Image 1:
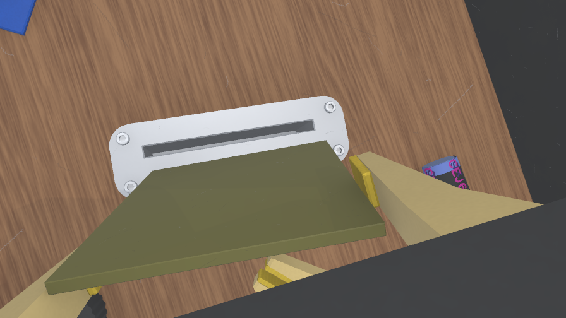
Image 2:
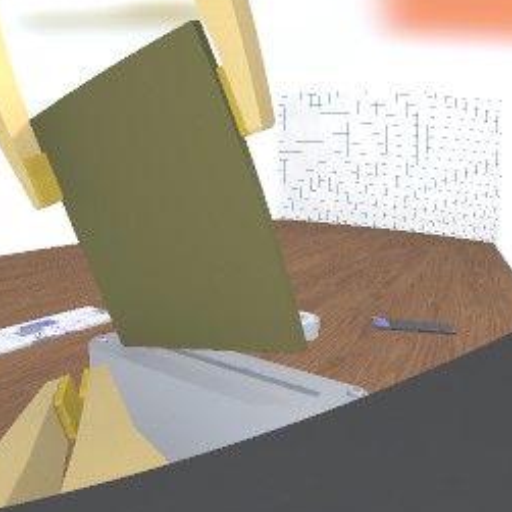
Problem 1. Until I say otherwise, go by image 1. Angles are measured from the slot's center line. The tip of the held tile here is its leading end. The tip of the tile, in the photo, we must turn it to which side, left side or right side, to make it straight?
left
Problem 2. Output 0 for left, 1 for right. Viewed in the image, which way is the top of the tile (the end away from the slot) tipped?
0
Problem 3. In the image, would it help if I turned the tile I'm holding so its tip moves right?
No
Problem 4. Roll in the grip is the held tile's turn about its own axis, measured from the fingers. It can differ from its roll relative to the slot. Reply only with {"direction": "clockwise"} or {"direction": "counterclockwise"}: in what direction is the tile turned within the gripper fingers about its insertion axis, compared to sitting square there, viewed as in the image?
{"direction": "clockwise"}
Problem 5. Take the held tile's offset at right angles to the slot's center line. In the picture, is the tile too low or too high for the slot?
It's too low in the picture.
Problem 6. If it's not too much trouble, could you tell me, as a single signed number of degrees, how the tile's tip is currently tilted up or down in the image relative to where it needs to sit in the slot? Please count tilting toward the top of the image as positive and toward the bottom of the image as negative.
+19°
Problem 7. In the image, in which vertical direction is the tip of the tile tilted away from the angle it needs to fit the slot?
Up
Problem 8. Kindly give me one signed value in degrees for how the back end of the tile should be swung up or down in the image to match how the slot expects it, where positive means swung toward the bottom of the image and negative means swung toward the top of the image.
-19°
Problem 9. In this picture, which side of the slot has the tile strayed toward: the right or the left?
It has strayed toward the right.
